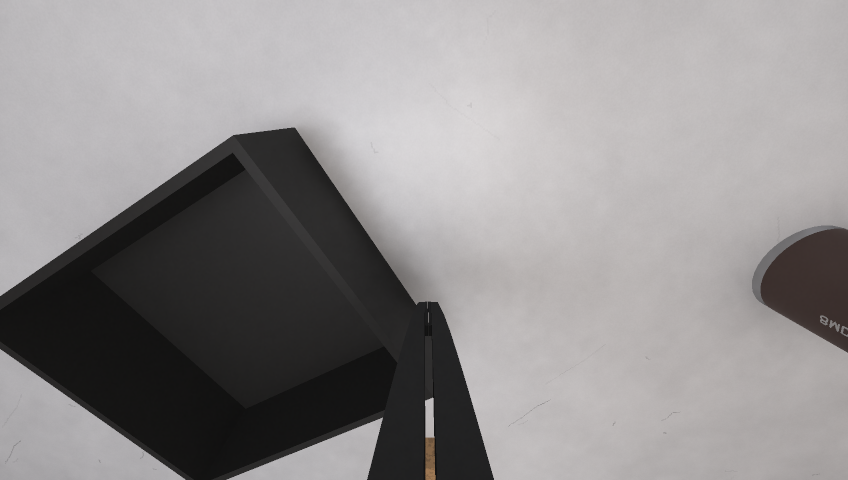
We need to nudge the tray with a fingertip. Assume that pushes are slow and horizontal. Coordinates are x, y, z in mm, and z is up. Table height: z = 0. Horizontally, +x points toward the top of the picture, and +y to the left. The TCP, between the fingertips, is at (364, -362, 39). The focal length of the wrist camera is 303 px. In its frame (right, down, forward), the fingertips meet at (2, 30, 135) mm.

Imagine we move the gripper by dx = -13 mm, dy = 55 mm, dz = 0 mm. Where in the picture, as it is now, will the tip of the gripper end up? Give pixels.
(310, 330)

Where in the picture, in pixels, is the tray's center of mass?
(251, 316)

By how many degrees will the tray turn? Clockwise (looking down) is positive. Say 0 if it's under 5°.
0

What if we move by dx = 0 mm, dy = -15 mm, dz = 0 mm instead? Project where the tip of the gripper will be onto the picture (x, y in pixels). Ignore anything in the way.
(462, 306)

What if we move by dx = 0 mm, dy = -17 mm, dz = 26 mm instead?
(475, 349)

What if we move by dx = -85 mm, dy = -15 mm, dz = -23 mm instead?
(451, 398)

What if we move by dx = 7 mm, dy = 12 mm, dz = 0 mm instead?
(401, 293)

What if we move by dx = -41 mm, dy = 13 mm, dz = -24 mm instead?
(404, 341)
